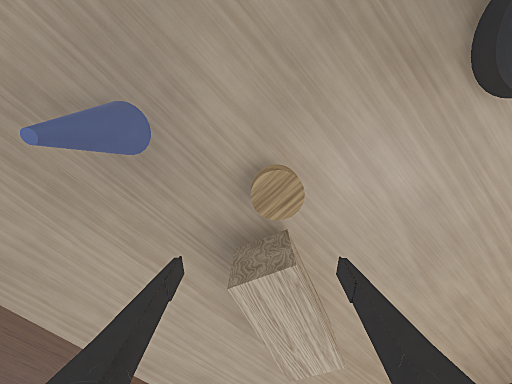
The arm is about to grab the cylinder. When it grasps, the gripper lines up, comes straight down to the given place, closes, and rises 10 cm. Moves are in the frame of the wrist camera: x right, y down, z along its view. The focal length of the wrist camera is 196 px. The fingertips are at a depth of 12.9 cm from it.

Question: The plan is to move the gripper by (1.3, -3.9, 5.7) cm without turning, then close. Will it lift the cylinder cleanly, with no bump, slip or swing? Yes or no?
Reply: Yes

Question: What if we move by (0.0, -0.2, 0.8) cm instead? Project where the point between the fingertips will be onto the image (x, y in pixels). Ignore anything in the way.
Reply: (259, 258)

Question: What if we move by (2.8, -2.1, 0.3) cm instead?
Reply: (301, 231)

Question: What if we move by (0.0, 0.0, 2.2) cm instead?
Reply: (259, 254)

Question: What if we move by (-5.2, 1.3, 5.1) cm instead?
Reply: (201, 258)
